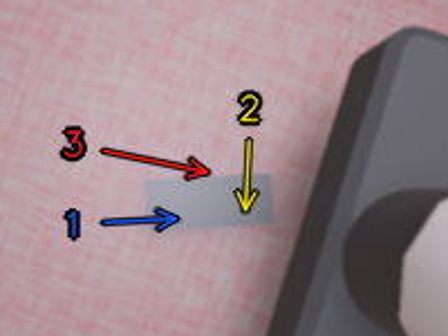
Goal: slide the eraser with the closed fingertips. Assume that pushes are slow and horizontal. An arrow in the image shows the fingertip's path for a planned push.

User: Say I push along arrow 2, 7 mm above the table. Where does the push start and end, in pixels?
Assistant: From [249, 140] to [245, 209]

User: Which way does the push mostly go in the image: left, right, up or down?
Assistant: down

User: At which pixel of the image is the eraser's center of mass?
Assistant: [208, 201]

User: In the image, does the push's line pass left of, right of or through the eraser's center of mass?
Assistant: Right of it

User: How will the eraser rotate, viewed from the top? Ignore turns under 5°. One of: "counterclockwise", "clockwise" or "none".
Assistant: clockwise
